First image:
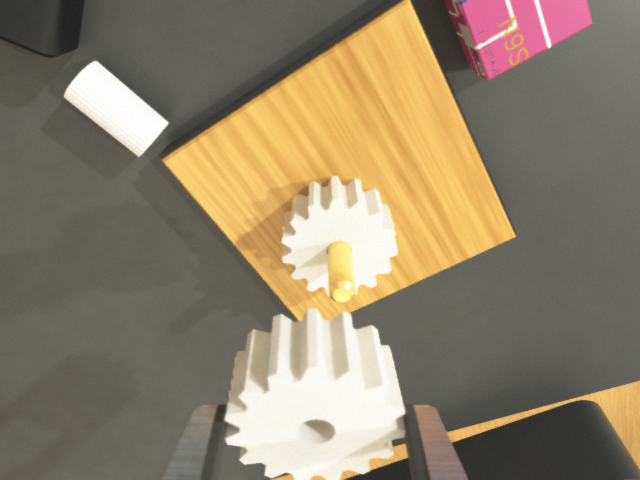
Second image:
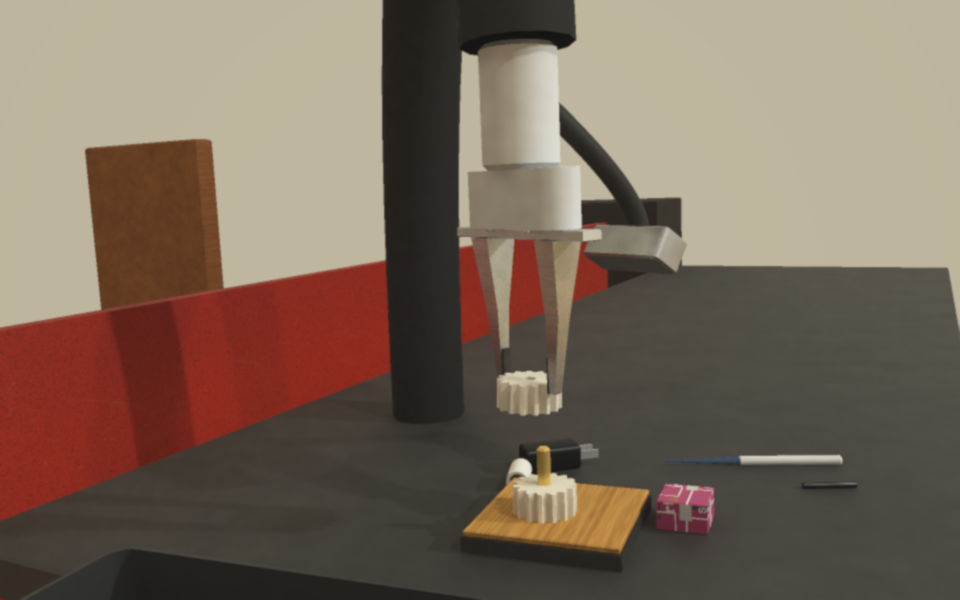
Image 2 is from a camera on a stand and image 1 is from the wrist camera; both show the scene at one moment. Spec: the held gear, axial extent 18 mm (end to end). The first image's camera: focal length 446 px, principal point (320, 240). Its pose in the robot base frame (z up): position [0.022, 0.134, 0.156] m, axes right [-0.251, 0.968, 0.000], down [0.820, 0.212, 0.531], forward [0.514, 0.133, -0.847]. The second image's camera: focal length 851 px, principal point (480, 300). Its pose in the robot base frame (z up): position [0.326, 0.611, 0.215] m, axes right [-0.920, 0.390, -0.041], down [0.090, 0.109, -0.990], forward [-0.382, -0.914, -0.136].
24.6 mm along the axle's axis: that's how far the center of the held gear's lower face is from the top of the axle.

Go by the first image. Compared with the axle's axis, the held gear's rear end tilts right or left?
Right
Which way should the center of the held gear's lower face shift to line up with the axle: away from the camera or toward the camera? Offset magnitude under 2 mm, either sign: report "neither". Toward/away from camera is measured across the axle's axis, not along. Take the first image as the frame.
Toward
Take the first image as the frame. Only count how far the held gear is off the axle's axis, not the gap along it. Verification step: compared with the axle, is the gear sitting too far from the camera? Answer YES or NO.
YES
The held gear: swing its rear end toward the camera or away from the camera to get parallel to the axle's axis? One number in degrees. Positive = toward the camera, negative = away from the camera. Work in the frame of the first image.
-1
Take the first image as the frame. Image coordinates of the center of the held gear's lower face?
(314, 369)
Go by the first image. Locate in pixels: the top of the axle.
(342, 295)
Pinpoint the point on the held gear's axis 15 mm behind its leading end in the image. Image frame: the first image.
(315, 421)
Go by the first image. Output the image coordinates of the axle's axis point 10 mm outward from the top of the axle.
(343, 318)
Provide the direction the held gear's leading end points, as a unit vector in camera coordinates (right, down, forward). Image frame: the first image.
[-0.03, -0.52, 0.85]
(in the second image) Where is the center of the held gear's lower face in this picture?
(529, 406)
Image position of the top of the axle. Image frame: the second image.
(543, 447)
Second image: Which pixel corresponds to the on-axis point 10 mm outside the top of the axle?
(542, 431)
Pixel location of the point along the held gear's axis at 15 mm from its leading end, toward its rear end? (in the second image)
(529, 382)
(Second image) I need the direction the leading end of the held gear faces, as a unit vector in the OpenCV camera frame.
[0.01, 0.99, 0.15]
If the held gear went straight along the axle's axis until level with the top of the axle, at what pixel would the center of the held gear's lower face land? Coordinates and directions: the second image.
(530, 445)
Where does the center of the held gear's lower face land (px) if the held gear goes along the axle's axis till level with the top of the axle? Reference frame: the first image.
(315, 304)
